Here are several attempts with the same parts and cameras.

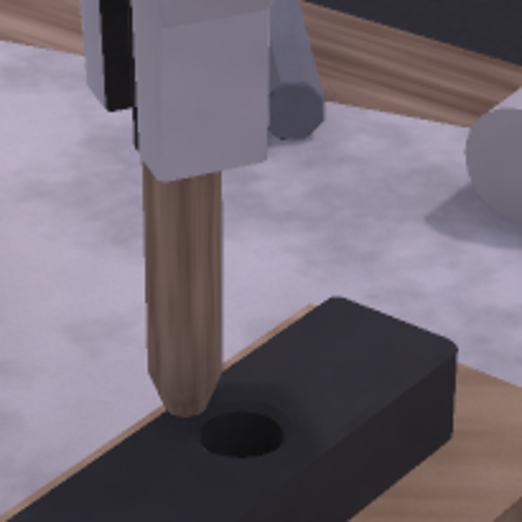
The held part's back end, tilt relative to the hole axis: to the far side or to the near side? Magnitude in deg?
Near side, 3 degrees
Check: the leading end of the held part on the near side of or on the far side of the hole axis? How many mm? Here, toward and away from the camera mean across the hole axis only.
Far side, 4 mm
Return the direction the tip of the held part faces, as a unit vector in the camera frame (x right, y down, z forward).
[0.00, 0.77, 0.64]
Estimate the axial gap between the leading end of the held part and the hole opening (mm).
2 mm

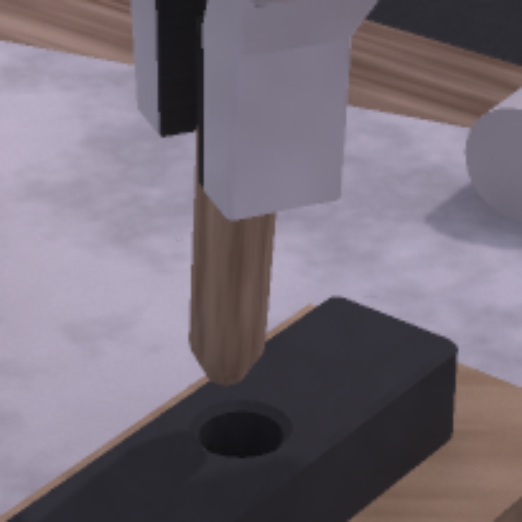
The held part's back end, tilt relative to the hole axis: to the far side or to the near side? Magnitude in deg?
Near side, 21 degrees
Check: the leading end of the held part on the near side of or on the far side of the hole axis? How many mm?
Far side, 1 mm
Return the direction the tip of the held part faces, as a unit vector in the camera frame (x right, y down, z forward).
[-0.04, 0.54, 0.84]
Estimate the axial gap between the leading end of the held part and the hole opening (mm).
10 mm

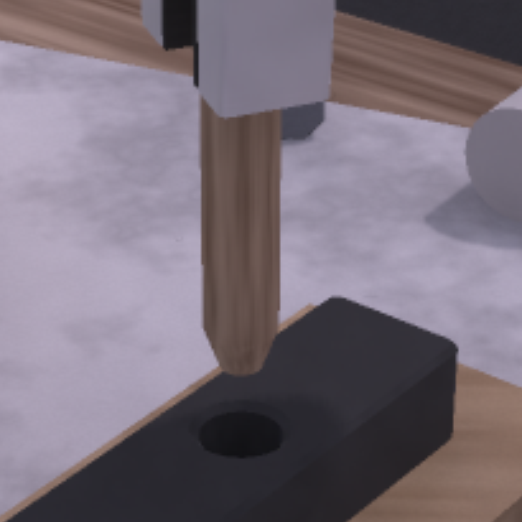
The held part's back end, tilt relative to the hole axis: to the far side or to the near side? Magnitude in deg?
0 degrees
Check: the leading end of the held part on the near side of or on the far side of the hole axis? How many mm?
0 mm
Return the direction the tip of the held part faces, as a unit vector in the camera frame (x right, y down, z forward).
[0.00, 0.80, 0.60]
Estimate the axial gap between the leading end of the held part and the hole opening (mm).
12 mm

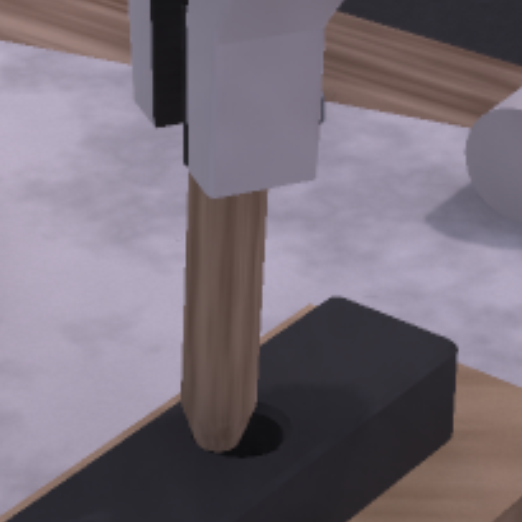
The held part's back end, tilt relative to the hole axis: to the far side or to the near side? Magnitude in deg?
Far side, 3 degrees
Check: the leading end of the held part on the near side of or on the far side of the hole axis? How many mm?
Near side, 4 mm
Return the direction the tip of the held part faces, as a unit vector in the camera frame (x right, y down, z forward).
[-0.04, 0.83, 0.56]
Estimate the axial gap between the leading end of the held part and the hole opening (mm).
0 mm

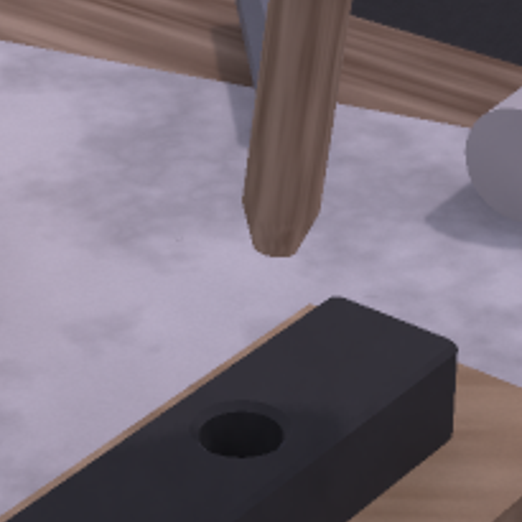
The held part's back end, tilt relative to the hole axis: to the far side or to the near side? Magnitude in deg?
Far side, 2 degrees
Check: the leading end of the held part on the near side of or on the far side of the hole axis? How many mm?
Far side, 2 mm
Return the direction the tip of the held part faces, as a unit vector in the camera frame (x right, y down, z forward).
[-0.12, 0.81, 0.57]
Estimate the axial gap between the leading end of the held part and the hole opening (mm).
30 mm

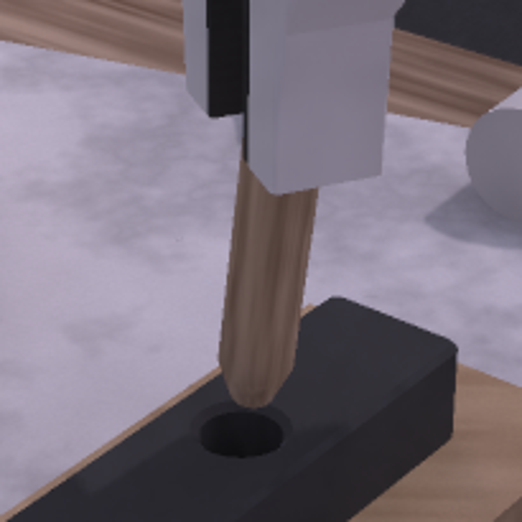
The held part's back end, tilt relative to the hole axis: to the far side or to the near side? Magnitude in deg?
Near side, 10 degrees
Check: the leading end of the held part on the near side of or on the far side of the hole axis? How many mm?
0 mm
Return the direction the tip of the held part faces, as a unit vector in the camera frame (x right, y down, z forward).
[-0.09, 0.69, 0.72]
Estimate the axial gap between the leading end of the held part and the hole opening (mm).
6 mm

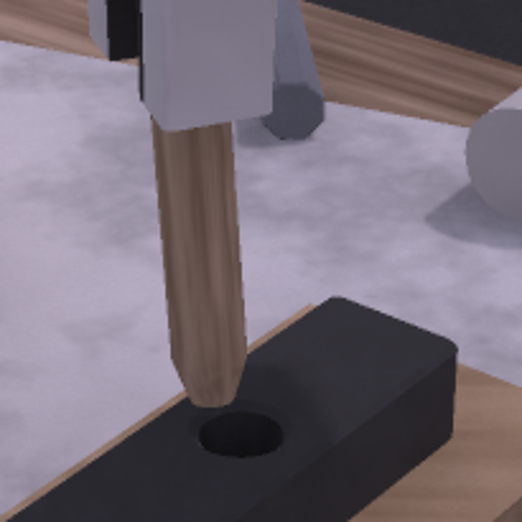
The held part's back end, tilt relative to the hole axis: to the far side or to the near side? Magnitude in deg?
Far side, 10 degrees
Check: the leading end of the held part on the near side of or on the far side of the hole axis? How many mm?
Near side, 3 mm
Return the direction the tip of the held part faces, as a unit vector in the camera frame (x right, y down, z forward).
[0.06, 0.89, 0.45]
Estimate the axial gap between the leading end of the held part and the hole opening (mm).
7 mm

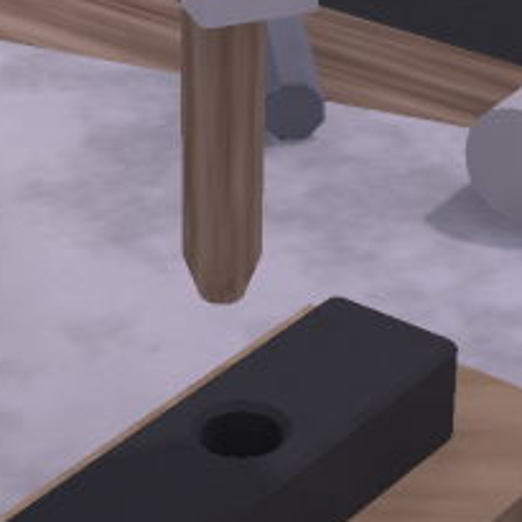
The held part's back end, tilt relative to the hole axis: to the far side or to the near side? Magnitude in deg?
Near side, 2 degrees
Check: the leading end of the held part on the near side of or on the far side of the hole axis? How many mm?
Near side, 4 mm
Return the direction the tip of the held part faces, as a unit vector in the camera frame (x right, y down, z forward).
[-0.01, 0.78, 0.63]
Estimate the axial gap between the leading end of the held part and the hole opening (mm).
27 mm
